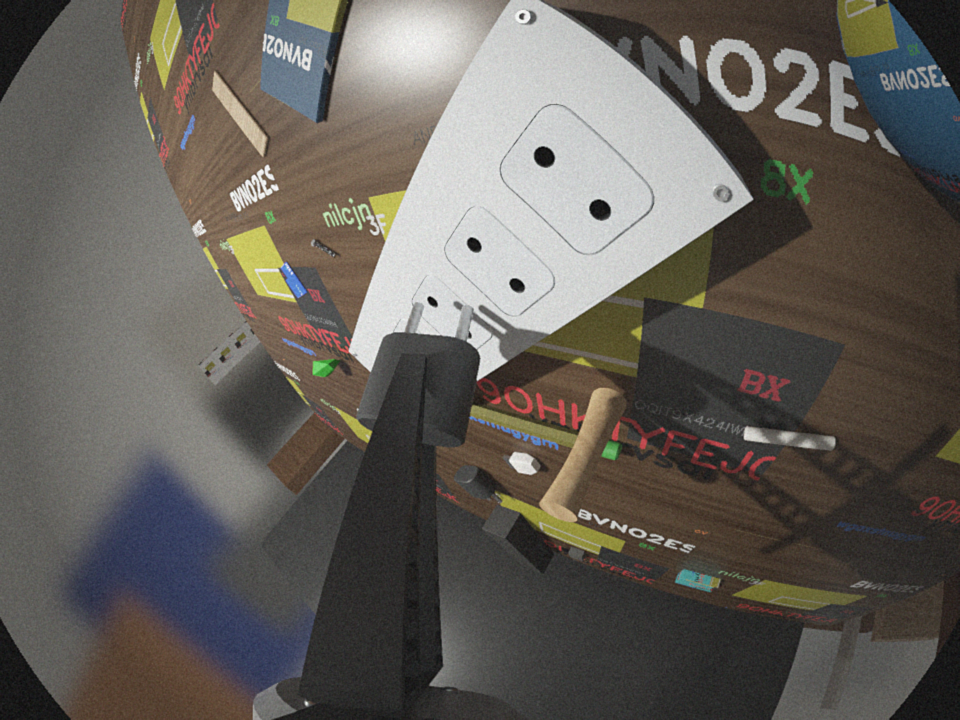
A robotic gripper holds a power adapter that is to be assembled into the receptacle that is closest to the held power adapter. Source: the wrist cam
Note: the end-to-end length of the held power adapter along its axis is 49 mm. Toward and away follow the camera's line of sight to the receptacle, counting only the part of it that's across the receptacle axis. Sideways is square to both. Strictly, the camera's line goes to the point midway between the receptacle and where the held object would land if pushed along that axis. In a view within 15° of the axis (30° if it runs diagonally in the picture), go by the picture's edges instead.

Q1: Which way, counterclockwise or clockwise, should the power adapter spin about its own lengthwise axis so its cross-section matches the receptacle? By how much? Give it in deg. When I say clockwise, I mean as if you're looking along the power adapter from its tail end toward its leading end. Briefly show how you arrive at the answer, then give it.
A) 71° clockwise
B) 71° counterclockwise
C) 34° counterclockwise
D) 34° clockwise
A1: Across its leading end, its midline runs from (414,304) to (473,308)
Matched to the receptacle, that would run from (414,293) to (470,318)
So it's rolled about 34° counterclockwise
Answer: D
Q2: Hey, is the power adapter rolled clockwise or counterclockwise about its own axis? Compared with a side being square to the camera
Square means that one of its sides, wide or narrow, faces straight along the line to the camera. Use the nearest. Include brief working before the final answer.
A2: Across its leading end, its midline runs from (414,304) to (473,308)
Square to the camera, that would run from (413,297) to (473,314)
So it's rolled about 21° counterclockwise
Answer: counterclockwise
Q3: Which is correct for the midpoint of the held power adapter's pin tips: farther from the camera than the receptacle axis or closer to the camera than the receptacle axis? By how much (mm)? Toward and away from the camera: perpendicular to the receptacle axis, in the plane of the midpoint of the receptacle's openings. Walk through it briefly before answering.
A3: Leading end at (443,306), receptacle at (449,317)
Gap along the axis ≈ 6.6 mm
Pushed straight in, it lands at (453,296)
Its miss has a component of 18.0 px closer to the camera
Scale that way ≈ 1.51 px/mm
Offset = 18.0 / 1.51 = 11.9 mm
Answer: 11.9 mm closer
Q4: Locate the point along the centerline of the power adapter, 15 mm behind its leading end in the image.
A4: (433,339)
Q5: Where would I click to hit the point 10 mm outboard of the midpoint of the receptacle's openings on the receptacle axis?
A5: (434,332)
